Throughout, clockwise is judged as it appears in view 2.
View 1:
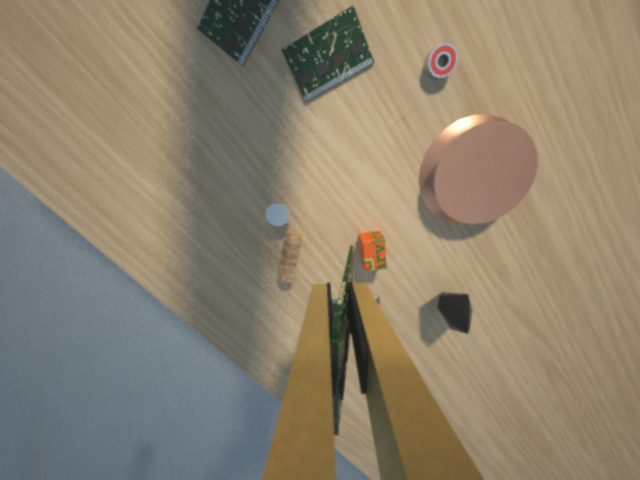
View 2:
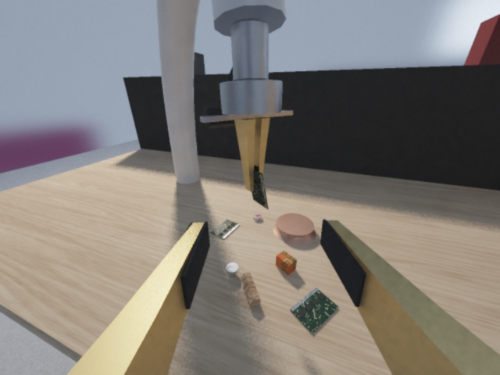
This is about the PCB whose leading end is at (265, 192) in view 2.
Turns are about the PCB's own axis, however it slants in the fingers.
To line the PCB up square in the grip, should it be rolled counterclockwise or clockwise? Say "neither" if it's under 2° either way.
clockwise
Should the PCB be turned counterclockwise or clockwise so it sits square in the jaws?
clockwise
